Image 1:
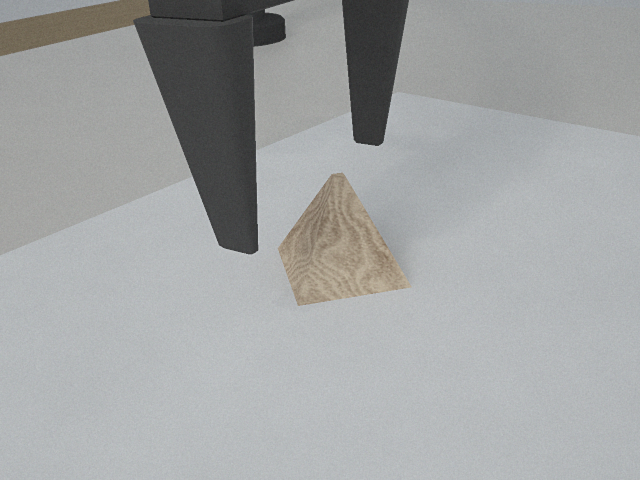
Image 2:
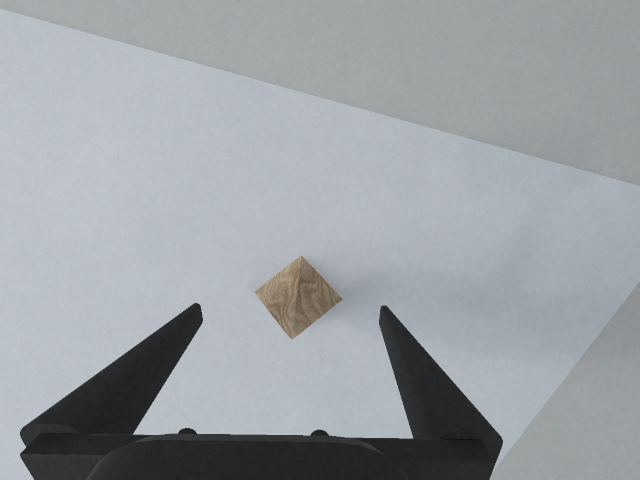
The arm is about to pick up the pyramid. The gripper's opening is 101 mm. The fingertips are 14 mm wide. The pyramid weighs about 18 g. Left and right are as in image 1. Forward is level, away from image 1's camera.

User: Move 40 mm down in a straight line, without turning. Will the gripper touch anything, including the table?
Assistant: Yes
